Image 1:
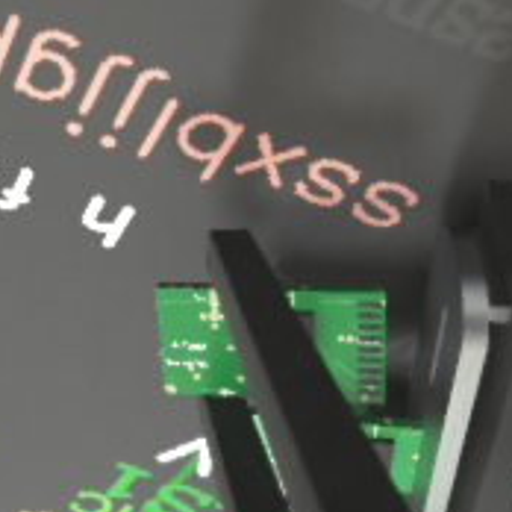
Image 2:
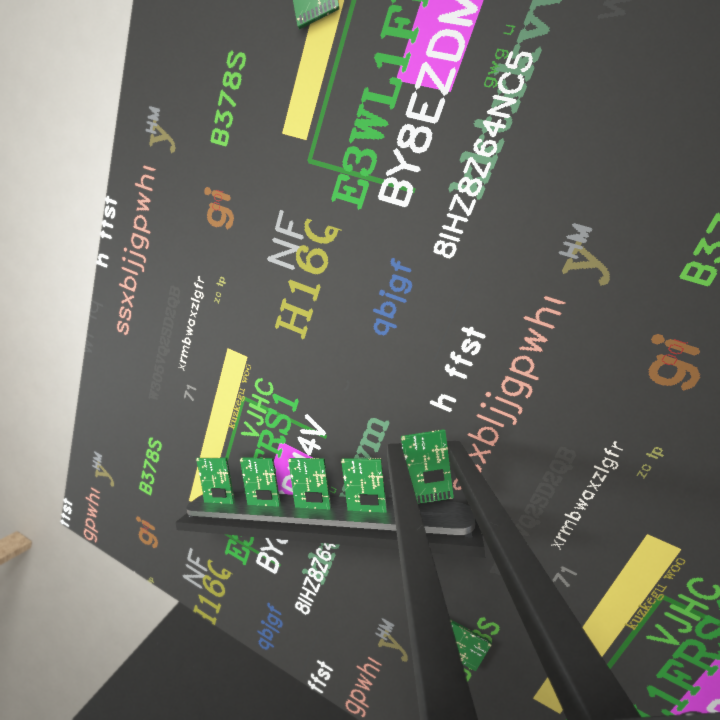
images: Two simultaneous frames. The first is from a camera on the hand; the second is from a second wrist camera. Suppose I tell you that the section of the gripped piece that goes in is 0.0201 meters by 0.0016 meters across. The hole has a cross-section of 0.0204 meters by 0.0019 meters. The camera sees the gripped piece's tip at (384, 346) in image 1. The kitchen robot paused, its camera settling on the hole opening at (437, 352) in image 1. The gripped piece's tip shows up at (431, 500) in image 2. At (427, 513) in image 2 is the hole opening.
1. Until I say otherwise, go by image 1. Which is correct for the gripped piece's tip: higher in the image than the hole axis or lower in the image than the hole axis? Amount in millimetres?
0 mm
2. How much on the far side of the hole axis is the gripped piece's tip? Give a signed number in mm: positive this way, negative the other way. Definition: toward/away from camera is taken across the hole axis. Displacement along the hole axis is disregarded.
-3
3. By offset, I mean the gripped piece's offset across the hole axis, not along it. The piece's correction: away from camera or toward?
Away from the camera.
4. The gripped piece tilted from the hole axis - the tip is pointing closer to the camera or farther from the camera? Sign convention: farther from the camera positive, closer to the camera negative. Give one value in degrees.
-1.2
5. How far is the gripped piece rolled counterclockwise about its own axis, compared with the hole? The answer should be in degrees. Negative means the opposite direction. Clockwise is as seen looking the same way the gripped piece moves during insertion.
15.6
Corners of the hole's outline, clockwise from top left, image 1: (444, 304), (447, 315), (430, 397), (428, 386)
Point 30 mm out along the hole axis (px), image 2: (421, 453)
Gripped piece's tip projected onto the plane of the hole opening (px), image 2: (433, 516)
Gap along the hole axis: 8 mm
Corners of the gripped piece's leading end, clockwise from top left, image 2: (410, 502), (452, 496), (453, 498), (410, 505)
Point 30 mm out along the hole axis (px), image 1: (232, 338)
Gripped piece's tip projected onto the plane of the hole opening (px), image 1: (441, 350)
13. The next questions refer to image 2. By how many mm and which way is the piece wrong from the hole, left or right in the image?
3 mm right
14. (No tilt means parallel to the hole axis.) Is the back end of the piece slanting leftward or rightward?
It slants leftward.
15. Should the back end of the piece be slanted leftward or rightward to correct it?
It should be slanted rightward.
